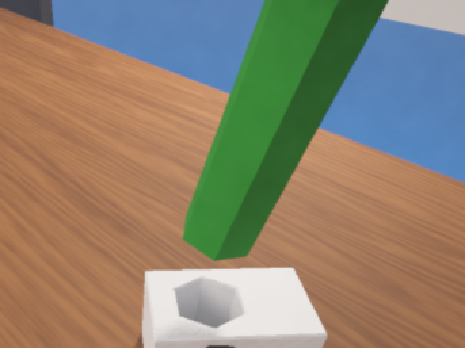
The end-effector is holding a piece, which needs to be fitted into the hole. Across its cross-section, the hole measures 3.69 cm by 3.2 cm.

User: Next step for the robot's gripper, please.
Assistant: Swing the piece's tail end 11° left and 5° away from the camera, pivoting on its bottom. Turn it 12° counterclockwise, as seen from its tail end. Shift the piece 2.5 mm right and 13.1 mm towards the camera. Then push it straight in.
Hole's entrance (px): (208, 300)
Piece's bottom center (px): (215, 235)
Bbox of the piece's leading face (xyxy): [182, 212, 247, 260]
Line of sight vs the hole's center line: 49°
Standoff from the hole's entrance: 29.5 mm
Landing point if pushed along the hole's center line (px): (206, 283)
